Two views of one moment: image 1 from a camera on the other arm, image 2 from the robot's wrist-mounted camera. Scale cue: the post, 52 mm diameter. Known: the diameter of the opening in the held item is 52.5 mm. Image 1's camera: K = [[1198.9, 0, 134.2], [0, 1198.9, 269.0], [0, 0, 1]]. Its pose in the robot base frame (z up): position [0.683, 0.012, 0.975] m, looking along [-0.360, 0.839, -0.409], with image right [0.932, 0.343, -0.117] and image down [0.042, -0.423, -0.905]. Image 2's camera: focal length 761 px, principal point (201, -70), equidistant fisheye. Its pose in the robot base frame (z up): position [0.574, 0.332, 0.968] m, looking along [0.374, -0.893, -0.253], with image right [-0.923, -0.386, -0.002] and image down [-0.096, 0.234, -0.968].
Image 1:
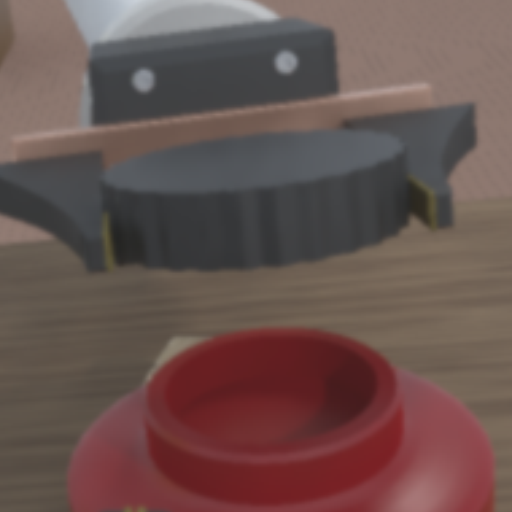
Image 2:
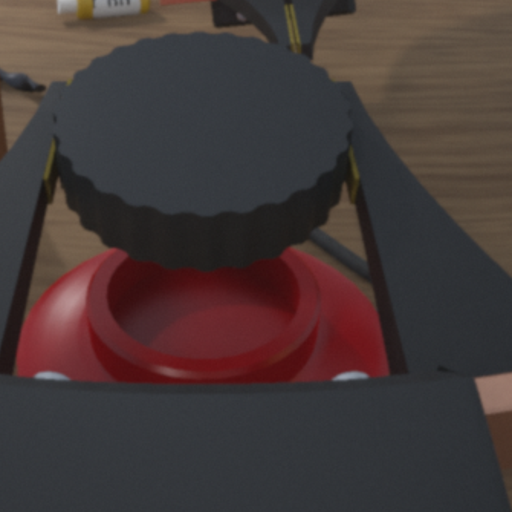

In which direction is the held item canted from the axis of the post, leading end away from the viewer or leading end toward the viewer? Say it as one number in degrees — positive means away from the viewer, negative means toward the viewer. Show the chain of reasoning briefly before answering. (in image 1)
If it were straight, the held item would be seen about 67° from end-on
It's seen about 76° from end-on
Its rear end leans 76 - 67 = 9° away from the viewer, so its leading end points toward the viewer
Answer: -9
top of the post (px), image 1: (269, 385)
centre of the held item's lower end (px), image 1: (257, 229)
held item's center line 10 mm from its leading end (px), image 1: (252, 177)
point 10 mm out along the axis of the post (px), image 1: (266, 341)
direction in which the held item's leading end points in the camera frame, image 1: [0.12, 0.96, 0.26]
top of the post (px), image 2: (203, 290)
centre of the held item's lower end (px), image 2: (202, 164)
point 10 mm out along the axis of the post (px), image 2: (203, 256)
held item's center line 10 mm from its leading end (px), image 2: (202, 125)
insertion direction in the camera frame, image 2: [0.00, 0.97, 0.25]
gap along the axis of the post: 33.8 mm
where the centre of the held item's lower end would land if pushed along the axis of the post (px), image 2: (202, 290)
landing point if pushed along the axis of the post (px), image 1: (270, 384)
